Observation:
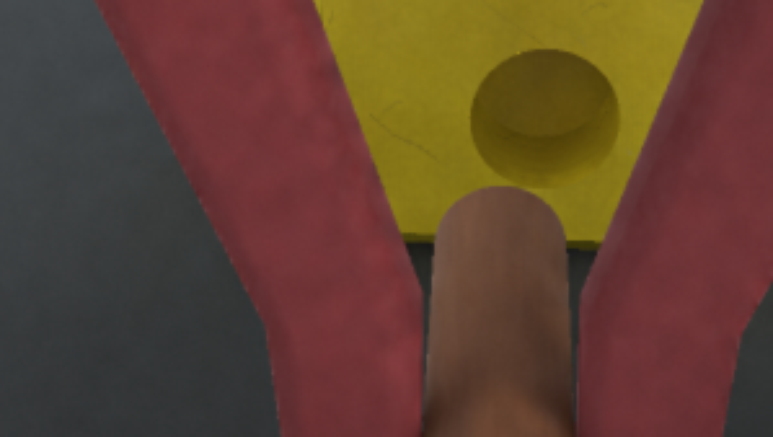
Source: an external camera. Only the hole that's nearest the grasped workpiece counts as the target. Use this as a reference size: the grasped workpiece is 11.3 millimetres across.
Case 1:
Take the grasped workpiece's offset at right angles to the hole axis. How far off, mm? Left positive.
4 mm
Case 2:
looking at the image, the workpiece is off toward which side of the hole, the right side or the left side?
the left side
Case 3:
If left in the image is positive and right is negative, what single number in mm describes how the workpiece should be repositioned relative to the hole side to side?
-4 mm
